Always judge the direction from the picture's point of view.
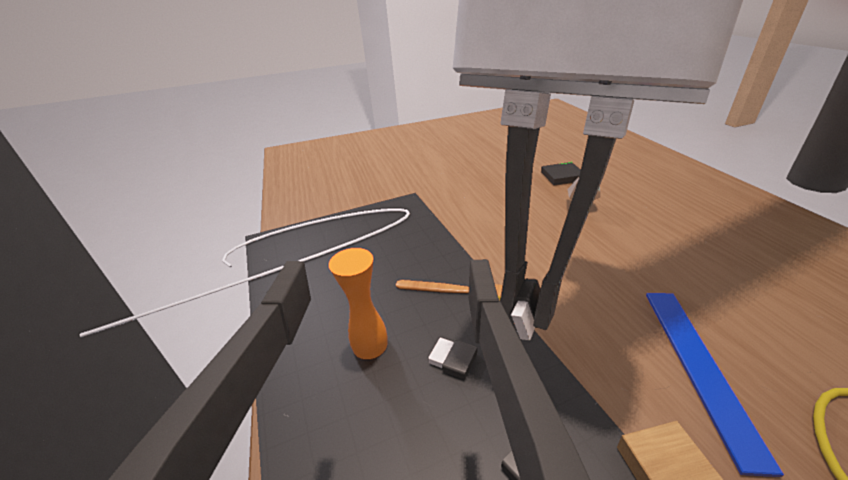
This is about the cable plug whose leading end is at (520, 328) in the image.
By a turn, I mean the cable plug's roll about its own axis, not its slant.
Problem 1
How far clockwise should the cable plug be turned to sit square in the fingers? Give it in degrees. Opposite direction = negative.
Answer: 18

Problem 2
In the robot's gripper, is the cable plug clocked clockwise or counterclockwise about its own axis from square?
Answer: Counterclockwise
